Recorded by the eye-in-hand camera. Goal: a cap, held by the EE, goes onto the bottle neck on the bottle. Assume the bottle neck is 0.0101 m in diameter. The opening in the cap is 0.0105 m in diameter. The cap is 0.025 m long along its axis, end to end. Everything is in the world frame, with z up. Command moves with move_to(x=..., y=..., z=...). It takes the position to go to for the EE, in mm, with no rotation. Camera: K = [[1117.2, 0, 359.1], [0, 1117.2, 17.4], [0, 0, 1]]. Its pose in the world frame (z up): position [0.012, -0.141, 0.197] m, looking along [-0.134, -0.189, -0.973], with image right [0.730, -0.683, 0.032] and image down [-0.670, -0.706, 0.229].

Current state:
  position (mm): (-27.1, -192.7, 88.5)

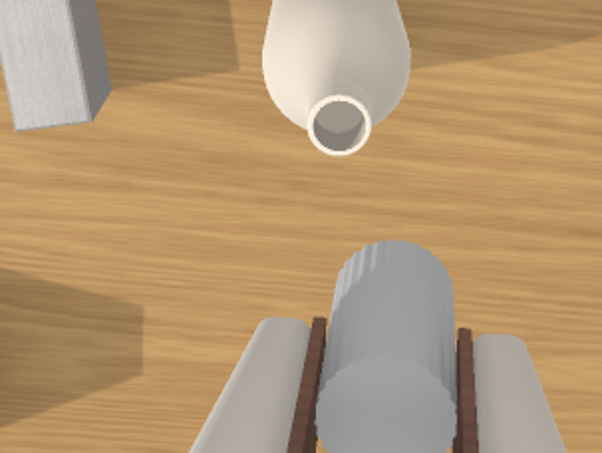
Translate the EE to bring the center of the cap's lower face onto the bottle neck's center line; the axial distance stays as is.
move_to(x=-26.8, y=-183.6, z=88.5)
